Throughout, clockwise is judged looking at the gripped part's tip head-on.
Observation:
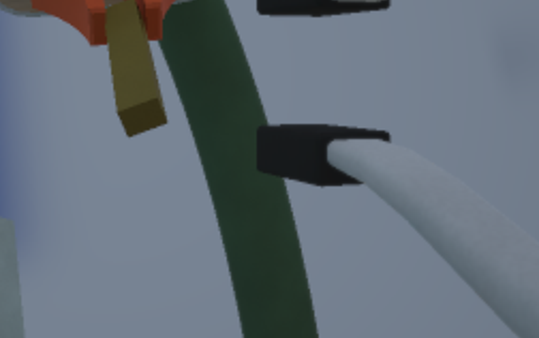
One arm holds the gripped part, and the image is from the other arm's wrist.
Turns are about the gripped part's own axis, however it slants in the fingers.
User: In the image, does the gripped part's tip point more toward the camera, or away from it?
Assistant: Toward
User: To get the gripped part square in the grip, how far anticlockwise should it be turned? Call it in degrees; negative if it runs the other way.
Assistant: -18
